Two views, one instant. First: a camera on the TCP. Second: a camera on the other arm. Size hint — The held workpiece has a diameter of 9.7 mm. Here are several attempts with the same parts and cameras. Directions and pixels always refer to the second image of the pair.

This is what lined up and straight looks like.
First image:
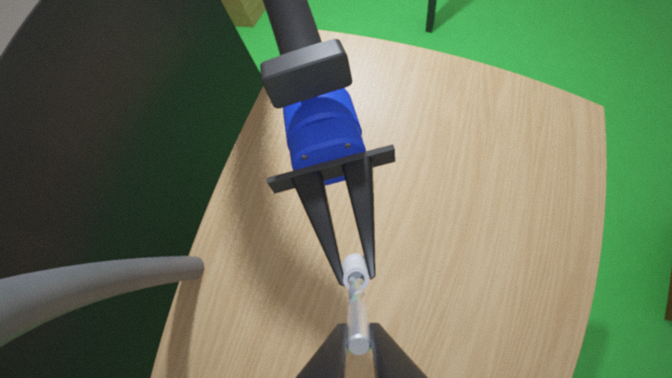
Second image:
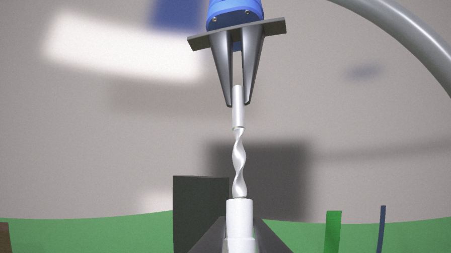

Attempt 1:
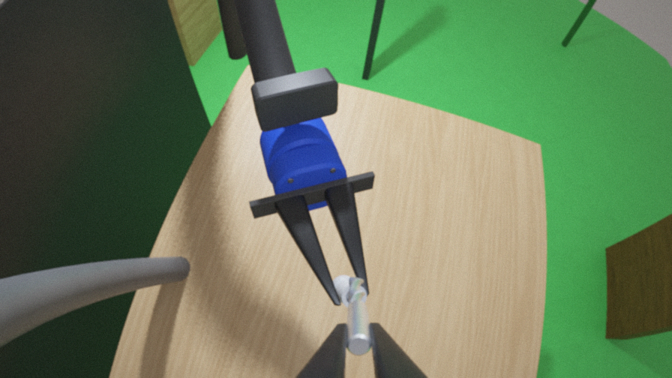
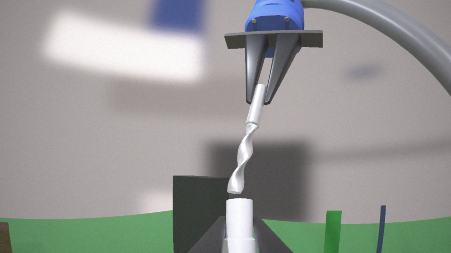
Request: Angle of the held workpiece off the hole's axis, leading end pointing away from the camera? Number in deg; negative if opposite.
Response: -5
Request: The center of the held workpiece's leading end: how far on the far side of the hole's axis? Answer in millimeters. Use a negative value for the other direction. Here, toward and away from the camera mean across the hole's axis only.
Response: -11
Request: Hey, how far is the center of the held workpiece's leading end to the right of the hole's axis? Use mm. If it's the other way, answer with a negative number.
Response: -3
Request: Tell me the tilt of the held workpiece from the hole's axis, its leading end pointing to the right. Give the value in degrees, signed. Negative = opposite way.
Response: -15
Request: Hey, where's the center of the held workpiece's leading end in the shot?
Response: [234, 192]
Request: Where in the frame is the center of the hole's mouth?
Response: [239, 200]
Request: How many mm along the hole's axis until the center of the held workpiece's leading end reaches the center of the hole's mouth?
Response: 3 mm
